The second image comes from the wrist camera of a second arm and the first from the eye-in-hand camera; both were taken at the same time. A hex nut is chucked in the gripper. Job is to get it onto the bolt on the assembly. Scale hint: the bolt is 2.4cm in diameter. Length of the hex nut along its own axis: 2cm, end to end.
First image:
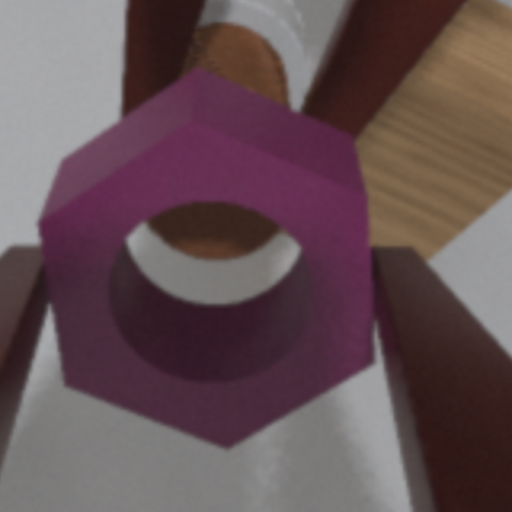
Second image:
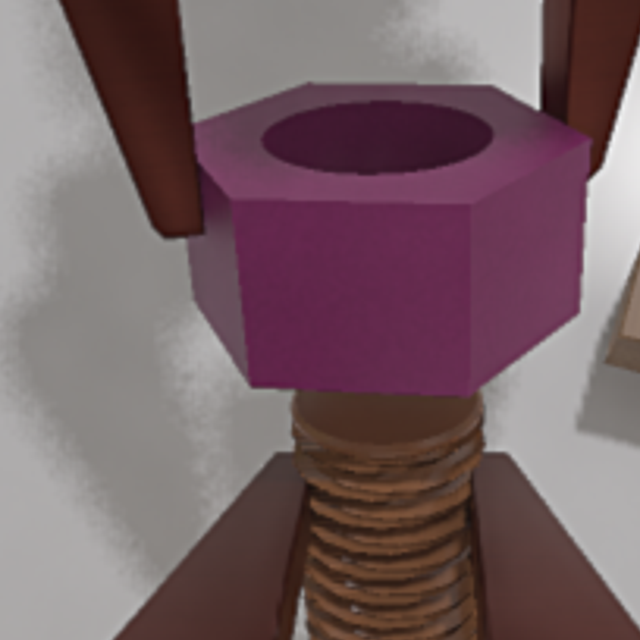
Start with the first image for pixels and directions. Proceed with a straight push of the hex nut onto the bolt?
Yes. It's lined up and straight, so slide it straight on.

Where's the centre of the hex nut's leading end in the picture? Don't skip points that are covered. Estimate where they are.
[214, 224]

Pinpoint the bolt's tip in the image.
[216, 191]

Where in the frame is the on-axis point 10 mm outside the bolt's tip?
[214, 219]

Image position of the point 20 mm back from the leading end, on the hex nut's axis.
[210, 293]

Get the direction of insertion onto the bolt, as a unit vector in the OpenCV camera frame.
[0.00, -0.39, 0.92]

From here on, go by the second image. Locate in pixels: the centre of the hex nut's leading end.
[384, 309]

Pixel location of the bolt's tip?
[386, 395]

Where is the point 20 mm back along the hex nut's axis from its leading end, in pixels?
[378, 138]

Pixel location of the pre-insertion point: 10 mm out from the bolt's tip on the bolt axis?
[384, 320]

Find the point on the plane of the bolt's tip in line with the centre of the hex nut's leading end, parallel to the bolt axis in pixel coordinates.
[386, 395]

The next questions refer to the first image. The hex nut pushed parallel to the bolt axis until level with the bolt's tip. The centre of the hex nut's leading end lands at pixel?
[216, 191]
